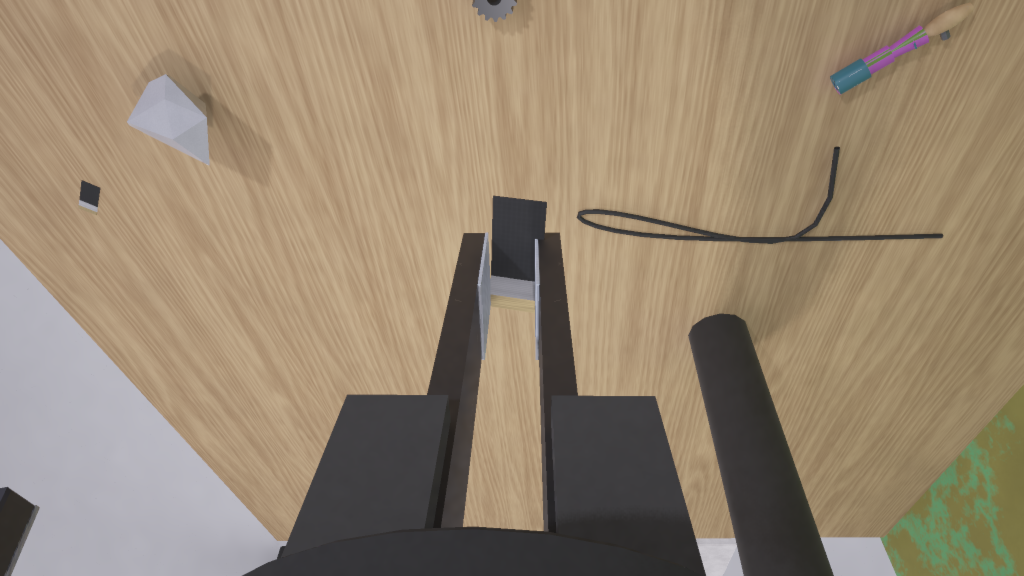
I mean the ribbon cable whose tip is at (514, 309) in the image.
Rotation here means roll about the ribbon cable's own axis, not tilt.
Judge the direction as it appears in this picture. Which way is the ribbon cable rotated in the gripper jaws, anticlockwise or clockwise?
Clockwise
